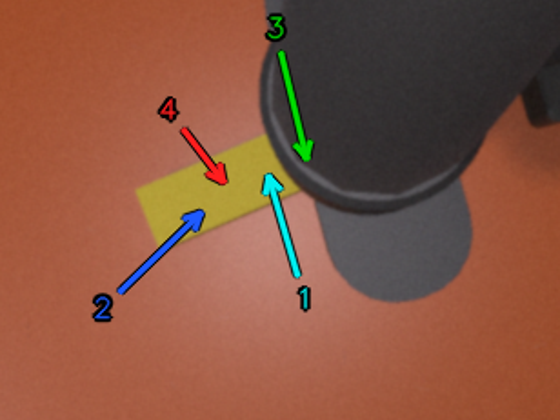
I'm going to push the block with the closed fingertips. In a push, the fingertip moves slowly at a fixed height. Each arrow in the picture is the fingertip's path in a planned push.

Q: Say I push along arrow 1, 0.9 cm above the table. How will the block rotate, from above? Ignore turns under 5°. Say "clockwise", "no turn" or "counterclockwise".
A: counterclockwise
